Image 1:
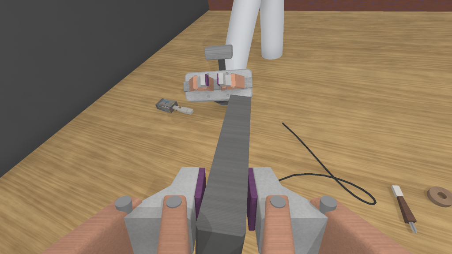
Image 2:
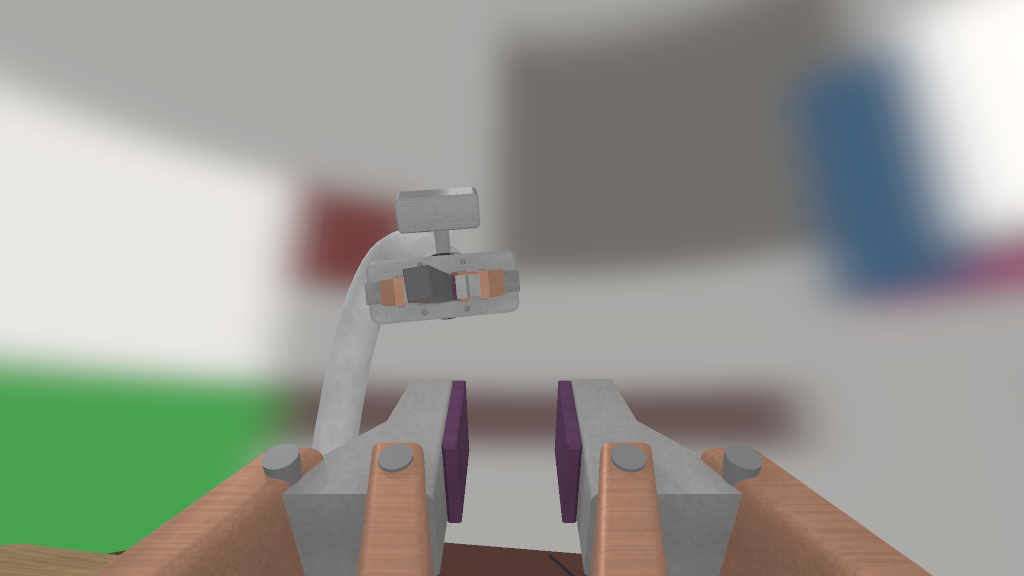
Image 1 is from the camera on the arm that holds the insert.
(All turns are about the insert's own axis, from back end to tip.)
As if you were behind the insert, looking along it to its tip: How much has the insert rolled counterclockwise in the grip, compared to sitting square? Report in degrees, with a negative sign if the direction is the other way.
-4.6
